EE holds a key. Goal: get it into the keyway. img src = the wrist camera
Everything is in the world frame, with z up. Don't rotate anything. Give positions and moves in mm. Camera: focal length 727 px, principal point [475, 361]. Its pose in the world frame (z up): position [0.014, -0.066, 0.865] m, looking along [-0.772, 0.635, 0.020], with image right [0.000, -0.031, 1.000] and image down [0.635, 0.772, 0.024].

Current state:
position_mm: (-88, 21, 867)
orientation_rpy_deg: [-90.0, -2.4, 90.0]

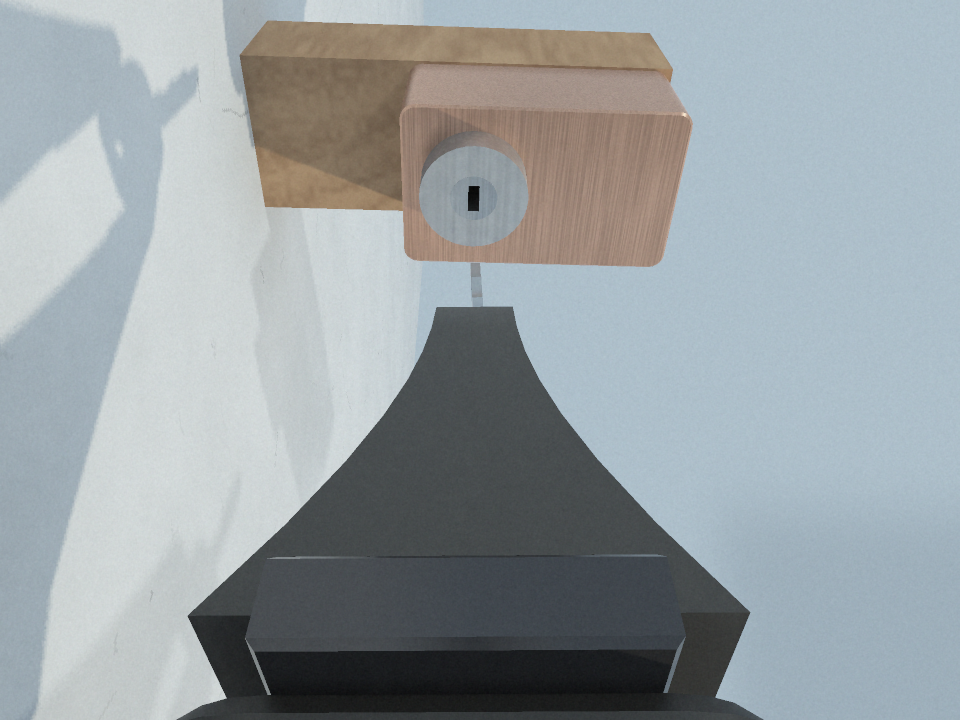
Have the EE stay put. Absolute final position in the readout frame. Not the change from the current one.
(-88, 21, 867)
